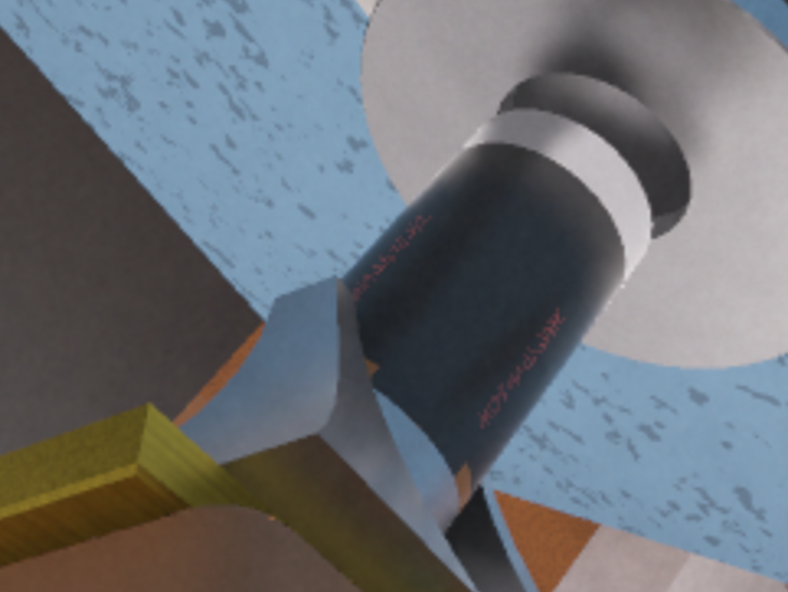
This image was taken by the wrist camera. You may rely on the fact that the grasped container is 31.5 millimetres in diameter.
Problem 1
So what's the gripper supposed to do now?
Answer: Tilt the grasped container's rear end 3.6° right and 3.0° away from the camera, pivoting on its leading end. Shift the grasped container 1.0 mm right. Then slide it straight in.
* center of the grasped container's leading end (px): [562, 190]
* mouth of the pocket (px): [589, 162]
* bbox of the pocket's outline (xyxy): [495, 73, 690, 242]
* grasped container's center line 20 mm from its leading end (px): [495, 273]
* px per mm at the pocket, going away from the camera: 4.3
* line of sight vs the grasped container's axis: 48.5°
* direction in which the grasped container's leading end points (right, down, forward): [0.55, -0.67, 0.50]
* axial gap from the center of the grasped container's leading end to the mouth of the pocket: 7.8 mm
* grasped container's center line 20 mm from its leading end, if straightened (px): [500, 281]
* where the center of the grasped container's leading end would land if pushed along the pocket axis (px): [585, 157]
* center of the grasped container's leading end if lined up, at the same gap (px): [567, 195]
